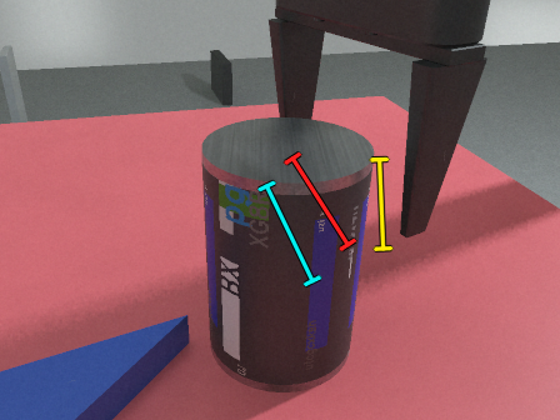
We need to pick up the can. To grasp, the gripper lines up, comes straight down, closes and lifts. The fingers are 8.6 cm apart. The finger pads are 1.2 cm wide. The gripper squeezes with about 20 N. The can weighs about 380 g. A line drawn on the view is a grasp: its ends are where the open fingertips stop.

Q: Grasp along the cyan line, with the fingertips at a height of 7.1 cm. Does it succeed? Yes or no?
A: Yes
